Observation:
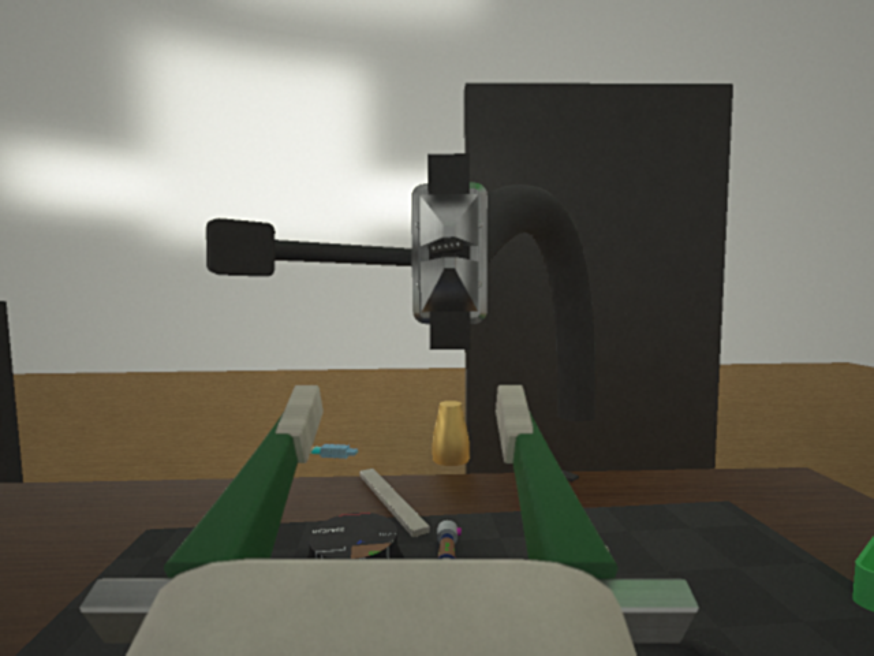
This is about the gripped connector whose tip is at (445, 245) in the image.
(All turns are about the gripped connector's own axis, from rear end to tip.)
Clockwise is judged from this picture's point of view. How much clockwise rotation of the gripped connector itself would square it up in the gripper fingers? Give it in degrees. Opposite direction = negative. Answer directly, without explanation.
8
